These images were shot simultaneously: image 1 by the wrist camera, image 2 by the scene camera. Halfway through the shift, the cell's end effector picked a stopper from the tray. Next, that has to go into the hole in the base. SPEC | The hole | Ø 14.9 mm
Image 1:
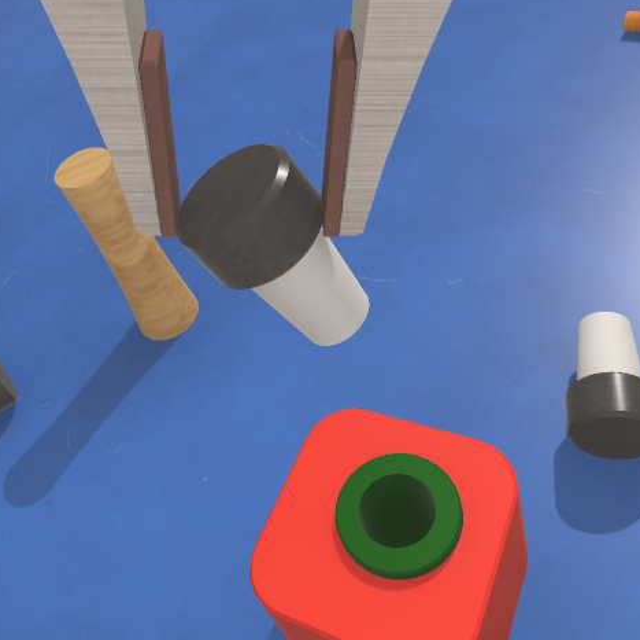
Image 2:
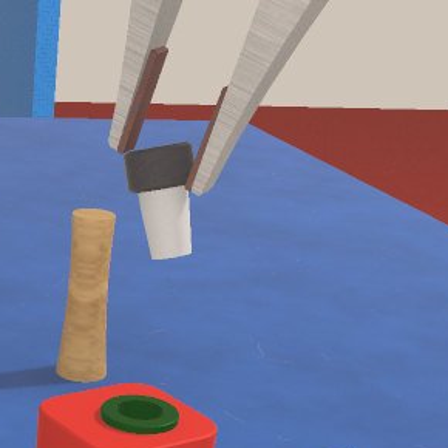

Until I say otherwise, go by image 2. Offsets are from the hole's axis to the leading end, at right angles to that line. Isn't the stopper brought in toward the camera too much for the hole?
No
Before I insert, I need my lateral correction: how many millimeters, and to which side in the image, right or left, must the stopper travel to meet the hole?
4.2 mm, left
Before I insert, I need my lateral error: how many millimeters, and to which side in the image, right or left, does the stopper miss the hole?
4.2 mm, right
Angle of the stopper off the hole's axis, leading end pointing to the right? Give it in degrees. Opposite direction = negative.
+15
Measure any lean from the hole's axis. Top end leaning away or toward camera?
away
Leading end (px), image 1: [337, 315]
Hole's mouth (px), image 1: [396, 509]
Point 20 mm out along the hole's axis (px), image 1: [377, 457]
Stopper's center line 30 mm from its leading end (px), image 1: [231, 194]
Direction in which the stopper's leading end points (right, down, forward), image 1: [0.56, 0.64, 0.53]
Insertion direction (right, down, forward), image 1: [0.29, 0.69, 0.67]
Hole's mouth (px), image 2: [140, 409]
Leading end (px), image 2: [171, 255]
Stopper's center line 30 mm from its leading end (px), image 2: [157, 150]
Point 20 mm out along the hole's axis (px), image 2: [146, 348]
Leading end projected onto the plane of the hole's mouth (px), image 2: [155, 397]
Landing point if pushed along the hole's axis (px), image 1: [386, 454]
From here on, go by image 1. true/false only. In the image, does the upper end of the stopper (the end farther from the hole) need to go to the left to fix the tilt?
false
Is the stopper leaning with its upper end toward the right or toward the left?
Its upper end is leaning toward the left.
